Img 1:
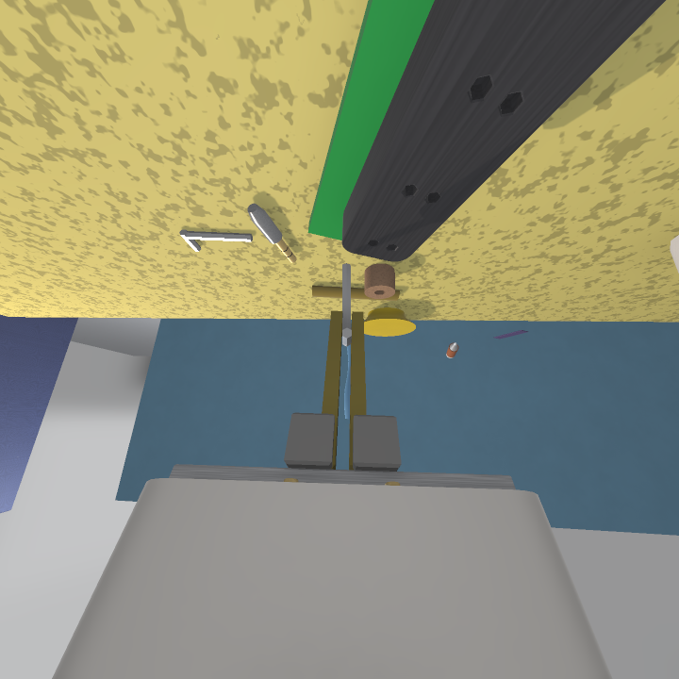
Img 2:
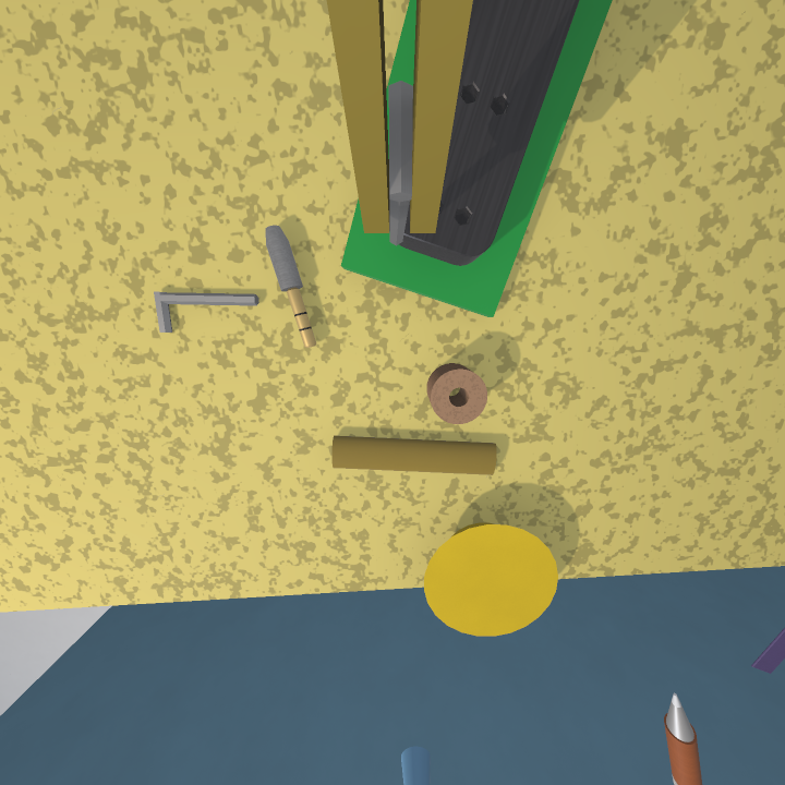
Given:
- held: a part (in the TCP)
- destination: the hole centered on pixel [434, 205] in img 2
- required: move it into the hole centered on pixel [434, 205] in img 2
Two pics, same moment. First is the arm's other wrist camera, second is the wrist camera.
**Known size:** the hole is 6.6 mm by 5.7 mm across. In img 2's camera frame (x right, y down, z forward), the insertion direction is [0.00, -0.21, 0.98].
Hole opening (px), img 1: (373, 243)
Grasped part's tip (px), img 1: (346, 265)
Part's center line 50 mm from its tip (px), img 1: (346, 342)
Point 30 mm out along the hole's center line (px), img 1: (373, 290)
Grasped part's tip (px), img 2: (396, 237)
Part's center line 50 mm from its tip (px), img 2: (400, 180)
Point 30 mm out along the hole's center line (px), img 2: (446, 166)
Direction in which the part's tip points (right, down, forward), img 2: [-0.03, -0.24, 0.97]
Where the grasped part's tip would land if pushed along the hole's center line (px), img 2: (396, 242)
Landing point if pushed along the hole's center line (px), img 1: (346, 256)
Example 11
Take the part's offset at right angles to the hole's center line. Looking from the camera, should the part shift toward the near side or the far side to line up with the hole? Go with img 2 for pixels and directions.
Far side
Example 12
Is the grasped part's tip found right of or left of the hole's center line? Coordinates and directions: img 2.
Left
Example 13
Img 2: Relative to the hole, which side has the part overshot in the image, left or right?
Left
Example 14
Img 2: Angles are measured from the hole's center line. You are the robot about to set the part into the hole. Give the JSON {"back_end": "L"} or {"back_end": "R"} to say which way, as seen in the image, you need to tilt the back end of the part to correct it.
{"back_end": "L"}
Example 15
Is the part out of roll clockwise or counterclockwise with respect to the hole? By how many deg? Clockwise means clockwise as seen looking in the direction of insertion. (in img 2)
Counterclockwise, 18 degrees
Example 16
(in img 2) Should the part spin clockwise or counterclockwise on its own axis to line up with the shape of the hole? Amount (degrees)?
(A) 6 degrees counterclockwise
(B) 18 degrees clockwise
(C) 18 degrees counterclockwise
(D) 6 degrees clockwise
B
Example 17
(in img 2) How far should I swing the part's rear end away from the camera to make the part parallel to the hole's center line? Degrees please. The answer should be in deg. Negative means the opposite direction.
1
